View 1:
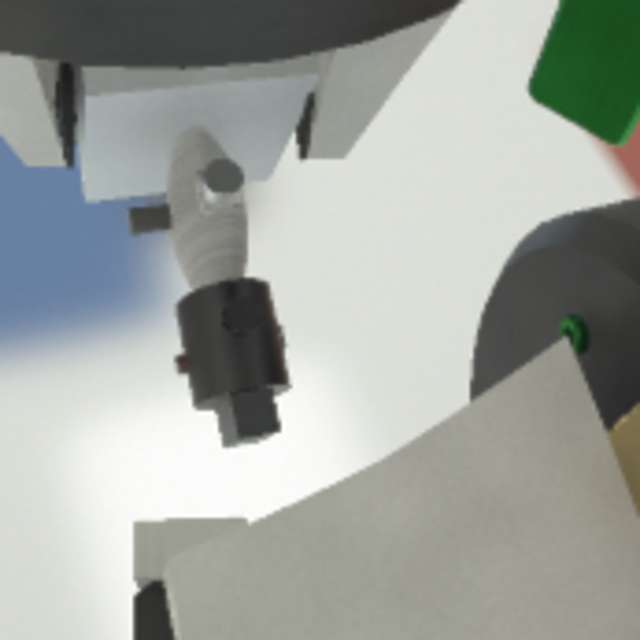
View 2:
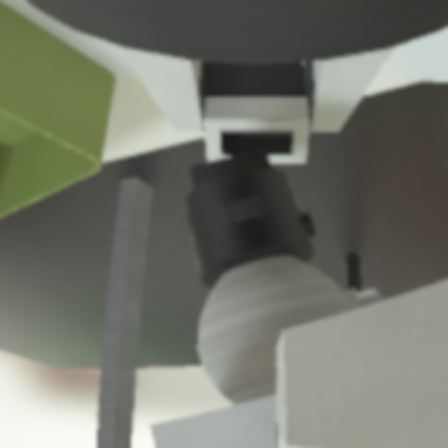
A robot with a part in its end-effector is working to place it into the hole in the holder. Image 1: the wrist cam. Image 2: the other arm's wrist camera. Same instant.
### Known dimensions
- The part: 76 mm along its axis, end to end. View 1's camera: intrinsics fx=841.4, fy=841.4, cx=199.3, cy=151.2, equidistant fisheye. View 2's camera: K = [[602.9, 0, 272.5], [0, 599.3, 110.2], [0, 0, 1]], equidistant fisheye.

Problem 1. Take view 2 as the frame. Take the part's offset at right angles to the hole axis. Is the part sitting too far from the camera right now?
No

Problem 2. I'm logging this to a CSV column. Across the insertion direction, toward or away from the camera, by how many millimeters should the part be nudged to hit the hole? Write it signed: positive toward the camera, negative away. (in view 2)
-8

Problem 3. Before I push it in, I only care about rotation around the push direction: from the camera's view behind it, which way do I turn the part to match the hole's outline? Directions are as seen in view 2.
Clockwise

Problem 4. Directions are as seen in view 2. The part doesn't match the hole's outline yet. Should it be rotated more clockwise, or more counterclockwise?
It should be rotated more clockwise.

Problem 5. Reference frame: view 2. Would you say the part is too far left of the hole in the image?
Yes

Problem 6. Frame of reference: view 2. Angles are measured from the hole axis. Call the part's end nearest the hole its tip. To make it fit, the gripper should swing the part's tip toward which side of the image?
Right

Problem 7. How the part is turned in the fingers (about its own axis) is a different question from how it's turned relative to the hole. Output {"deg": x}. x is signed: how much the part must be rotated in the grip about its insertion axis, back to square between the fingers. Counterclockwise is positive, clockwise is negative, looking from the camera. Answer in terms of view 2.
{"deg": -7}

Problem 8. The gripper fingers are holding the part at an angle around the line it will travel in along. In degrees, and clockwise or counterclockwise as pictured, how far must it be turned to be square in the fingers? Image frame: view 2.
7 degrees, clockwise

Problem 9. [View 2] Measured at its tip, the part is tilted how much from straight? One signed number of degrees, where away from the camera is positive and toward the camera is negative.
-8°
